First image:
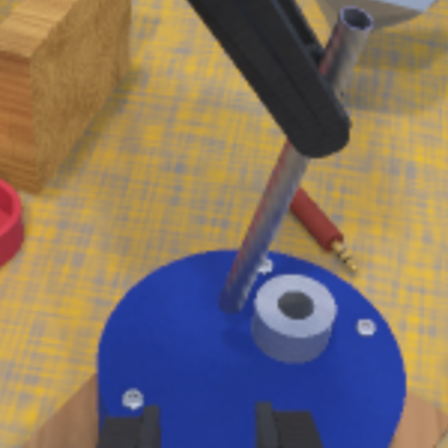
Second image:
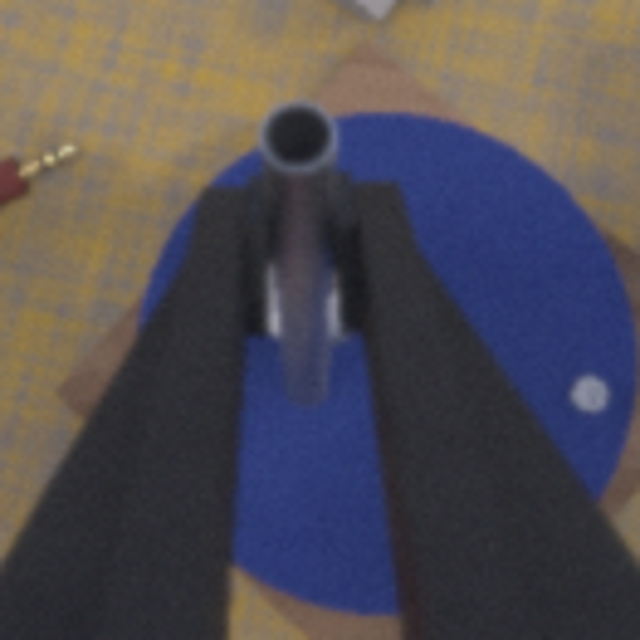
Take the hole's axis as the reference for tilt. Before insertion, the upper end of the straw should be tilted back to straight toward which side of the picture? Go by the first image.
Left

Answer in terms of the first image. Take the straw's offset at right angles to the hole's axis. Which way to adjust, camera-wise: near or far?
Far.

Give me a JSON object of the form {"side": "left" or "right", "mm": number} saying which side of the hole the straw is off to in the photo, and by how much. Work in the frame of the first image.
{"side": "left", "mm": 18.1}

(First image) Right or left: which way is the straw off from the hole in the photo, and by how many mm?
Left, 18.1 mm

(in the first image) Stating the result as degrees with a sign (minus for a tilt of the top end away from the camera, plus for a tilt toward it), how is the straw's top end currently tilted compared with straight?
+4°

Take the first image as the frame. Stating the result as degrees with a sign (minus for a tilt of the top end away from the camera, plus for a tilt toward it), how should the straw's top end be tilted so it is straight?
-4°

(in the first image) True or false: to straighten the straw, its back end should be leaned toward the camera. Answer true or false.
false
